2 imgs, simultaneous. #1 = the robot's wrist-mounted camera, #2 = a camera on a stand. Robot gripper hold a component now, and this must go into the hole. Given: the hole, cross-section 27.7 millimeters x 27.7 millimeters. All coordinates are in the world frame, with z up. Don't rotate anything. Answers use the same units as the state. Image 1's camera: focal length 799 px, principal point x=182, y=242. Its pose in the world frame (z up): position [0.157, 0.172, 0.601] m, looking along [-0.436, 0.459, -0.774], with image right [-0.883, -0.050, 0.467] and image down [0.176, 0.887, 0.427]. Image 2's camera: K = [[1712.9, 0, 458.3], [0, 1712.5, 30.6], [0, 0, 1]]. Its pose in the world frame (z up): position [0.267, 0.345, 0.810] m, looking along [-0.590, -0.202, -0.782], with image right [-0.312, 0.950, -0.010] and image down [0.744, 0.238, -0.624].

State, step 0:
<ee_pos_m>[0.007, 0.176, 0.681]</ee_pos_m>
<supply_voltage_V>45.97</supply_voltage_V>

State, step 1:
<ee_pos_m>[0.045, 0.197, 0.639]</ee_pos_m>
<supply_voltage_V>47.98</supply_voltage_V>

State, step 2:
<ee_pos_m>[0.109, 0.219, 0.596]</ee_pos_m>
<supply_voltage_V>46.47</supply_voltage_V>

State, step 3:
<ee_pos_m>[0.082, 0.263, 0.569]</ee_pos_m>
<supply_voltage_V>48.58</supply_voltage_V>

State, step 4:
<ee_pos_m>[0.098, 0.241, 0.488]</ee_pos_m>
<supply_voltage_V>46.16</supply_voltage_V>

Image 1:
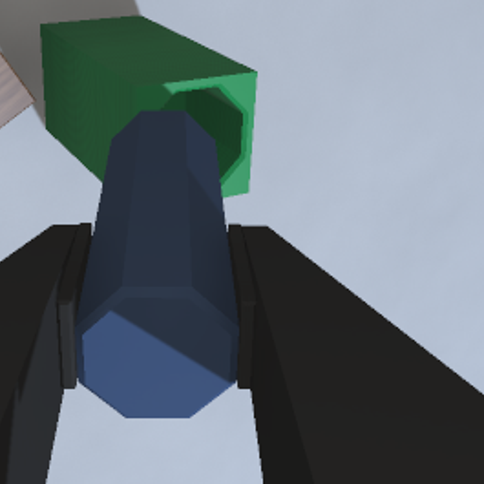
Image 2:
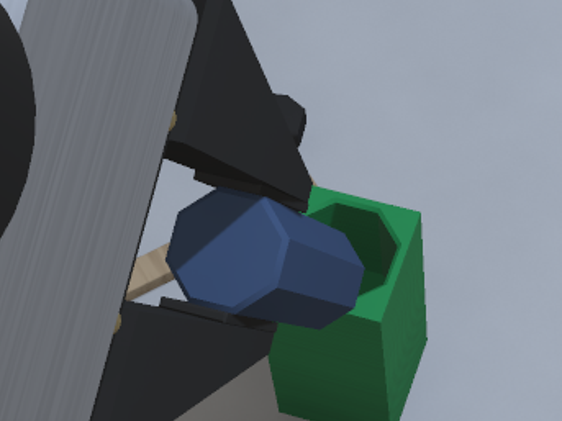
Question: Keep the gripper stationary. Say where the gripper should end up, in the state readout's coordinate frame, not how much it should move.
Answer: [0.098, 0.241, 0.488]

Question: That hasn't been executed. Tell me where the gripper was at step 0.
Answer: [0.007, 0.176, 0.681]

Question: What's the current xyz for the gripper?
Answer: [0.098, 0.241, 0.488]

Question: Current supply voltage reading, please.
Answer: 46.16 V
